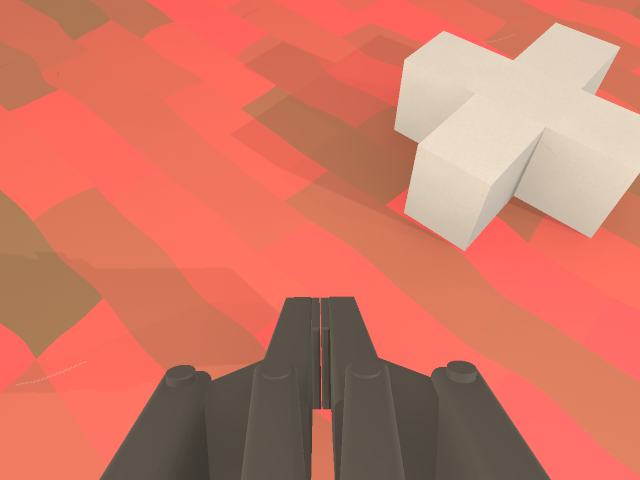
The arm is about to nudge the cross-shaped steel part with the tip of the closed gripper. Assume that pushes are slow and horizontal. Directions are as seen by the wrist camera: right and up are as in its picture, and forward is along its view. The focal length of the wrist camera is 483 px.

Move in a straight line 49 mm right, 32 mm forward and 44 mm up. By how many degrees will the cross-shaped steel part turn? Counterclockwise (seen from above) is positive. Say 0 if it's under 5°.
0

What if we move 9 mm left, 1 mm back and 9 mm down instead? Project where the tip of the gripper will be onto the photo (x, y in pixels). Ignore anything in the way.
(284, 371)

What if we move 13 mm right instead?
(372, 333)

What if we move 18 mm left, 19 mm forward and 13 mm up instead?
(257, 275)

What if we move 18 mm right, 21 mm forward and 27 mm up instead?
(382, 226)
